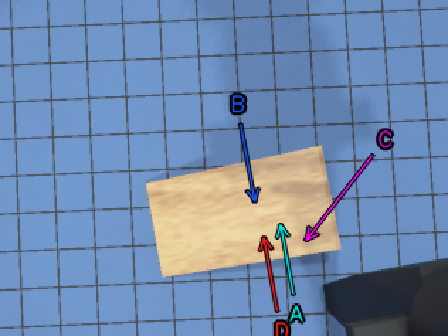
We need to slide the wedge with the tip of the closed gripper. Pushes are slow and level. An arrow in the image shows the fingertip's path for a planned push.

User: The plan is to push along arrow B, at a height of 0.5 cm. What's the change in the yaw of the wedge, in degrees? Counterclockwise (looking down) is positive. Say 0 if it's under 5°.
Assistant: 0
